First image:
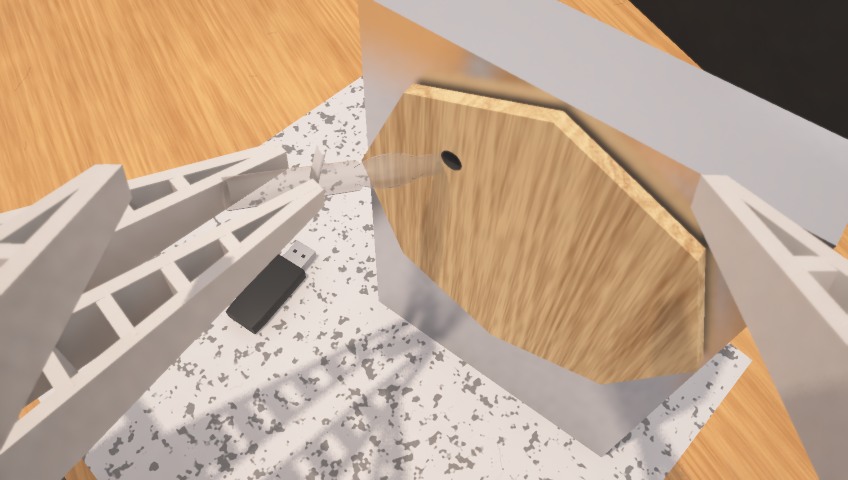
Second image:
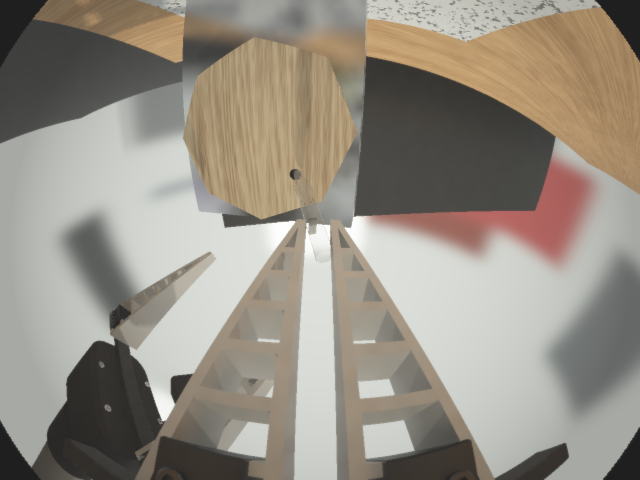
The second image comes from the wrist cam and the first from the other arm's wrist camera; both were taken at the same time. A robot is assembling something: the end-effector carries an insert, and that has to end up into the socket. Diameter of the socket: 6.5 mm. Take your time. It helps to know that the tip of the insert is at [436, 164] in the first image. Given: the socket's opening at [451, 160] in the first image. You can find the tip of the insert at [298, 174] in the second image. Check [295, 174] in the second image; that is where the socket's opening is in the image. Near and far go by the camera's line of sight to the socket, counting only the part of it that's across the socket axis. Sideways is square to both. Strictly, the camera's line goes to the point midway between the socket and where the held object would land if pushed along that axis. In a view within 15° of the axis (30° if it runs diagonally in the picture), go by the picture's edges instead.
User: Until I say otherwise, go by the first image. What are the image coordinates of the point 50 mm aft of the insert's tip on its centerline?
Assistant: [265, 188]
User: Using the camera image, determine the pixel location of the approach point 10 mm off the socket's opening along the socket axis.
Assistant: [430, 183]
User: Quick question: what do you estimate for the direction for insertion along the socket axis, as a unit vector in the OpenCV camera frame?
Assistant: [0.60, -0.68, 0.43]
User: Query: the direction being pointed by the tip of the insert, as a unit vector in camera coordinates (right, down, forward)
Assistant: [0.84, -0.18, 0.51]
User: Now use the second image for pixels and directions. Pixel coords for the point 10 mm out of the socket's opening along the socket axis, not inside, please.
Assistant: [289, 179]
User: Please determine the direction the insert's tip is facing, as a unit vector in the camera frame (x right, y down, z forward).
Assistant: [-0.25, -0.77, 0.58]
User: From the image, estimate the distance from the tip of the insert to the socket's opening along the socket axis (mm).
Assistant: 2.7 mm
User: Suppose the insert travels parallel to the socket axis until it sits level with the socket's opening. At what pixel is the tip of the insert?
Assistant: [300, 172]
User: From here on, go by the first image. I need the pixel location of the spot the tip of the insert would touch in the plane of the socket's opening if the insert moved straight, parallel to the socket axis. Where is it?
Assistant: [442, 158]
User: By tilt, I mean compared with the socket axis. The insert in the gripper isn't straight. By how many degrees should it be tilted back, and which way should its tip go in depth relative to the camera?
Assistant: 8°, tip toward the camera
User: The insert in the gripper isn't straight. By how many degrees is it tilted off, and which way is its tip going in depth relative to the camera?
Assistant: 8°, tip away from the camera
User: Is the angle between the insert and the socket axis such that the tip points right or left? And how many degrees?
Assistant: Right, 31 deg
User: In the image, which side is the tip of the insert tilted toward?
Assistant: Right
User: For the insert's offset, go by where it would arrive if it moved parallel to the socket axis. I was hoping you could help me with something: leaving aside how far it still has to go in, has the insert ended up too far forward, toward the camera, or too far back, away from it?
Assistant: back
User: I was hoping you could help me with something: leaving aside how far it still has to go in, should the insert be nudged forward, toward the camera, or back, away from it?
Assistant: forward
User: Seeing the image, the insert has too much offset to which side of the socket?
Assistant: The left
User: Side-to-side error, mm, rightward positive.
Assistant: -2.4 mm
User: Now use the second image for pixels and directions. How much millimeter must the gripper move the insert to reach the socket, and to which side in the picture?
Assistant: 3.1 mm to the left
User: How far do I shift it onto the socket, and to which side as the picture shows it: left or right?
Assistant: 3.1 mm to the left
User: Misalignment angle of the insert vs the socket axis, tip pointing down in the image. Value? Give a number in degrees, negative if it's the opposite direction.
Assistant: -19
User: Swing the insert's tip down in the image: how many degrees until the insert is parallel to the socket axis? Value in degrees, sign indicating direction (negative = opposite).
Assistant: 19
